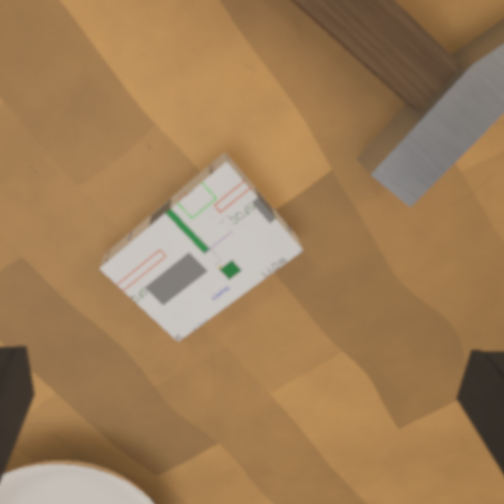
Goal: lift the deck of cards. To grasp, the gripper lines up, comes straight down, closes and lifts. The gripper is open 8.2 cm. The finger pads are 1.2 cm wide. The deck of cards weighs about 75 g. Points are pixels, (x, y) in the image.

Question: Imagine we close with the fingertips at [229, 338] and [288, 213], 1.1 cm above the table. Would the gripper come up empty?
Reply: Yes.
